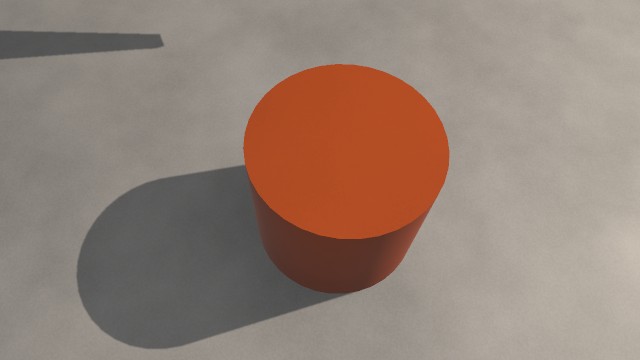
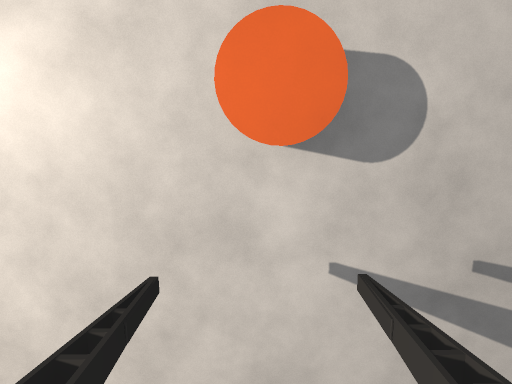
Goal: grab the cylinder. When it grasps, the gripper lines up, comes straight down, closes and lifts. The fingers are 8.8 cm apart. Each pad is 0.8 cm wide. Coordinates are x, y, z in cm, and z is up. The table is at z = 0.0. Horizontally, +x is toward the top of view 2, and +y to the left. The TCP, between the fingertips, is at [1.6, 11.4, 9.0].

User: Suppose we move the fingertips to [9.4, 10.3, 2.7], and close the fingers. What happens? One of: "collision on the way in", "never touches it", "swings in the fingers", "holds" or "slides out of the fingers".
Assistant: holds

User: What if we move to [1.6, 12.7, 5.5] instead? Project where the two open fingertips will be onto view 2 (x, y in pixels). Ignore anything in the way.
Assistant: [154, 254] and [312, 252]

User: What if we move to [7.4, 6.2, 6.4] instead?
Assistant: [274, 148] and [453, 146]

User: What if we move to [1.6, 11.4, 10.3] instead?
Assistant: [148, 301] and [368, 298]

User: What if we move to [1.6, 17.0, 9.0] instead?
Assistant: [34, 284] and [231, 281]

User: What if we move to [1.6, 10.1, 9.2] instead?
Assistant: [188, 286] and [390, 284]

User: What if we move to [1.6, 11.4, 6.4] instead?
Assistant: [174, 261] and [341, 258]
